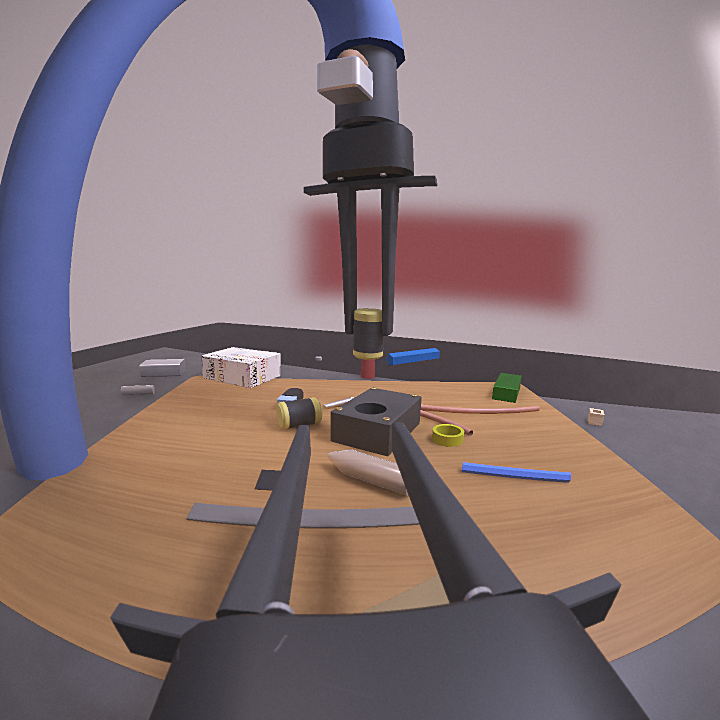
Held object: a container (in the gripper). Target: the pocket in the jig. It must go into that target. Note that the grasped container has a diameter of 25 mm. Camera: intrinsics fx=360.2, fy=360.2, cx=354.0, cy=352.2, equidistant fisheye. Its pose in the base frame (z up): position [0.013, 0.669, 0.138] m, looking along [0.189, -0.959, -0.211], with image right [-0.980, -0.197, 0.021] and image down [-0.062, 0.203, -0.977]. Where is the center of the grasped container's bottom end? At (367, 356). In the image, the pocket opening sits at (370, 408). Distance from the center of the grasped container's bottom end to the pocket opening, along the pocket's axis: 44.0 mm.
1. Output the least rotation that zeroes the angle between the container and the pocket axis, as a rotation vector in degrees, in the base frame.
[2, 1, 0]

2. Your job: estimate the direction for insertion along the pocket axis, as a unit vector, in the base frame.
[0.00, 0.00, -1.00]

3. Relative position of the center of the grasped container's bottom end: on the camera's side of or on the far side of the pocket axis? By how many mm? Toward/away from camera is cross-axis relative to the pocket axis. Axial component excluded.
Hard to tell from this view: probably between 1.0 mm to the camera's side and 9.0 mm to the far side. A closer look or another angle would help.

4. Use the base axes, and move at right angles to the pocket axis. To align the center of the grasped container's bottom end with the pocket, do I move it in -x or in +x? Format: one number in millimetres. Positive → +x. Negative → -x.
-4.6

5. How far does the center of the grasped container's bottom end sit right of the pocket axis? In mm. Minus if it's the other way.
-3.9
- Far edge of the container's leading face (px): (367, 353)
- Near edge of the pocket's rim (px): (370, 414)
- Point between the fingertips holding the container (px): (369, 334)
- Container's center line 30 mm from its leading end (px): (369, 320)
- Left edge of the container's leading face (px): (355, 355)
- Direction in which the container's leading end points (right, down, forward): [-0.04, 0.97, 0.24]
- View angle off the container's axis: 75 degrees
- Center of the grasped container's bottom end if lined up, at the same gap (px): (372, 357)
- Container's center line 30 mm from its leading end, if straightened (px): (368, 320)
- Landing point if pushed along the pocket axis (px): (366, 406)
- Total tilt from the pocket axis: 2 degrees
